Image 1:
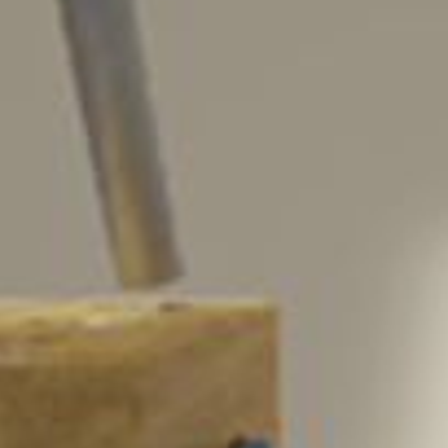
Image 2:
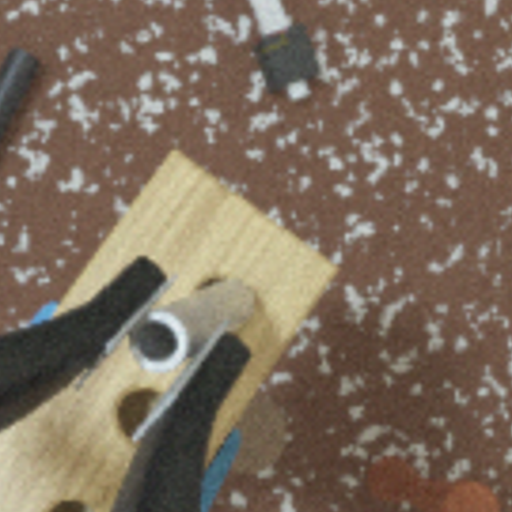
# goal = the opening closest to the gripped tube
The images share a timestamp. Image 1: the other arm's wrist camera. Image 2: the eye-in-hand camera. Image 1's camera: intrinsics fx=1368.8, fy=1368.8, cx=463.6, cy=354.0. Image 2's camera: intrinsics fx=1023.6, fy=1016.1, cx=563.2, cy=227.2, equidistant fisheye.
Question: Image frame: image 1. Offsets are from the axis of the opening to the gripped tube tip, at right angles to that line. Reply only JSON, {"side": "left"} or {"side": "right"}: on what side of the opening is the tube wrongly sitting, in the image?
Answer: {"side": "right"}
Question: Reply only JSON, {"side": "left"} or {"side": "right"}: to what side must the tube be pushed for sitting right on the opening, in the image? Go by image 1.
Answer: {"side": "left"}
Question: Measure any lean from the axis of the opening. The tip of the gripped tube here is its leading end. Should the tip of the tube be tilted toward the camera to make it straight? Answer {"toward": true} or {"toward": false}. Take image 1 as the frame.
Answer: {"toward": true}
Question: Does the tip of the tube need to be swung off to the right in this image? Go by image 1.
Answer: No.
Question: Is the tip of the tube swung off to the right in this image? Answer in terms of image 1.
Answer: Yes.
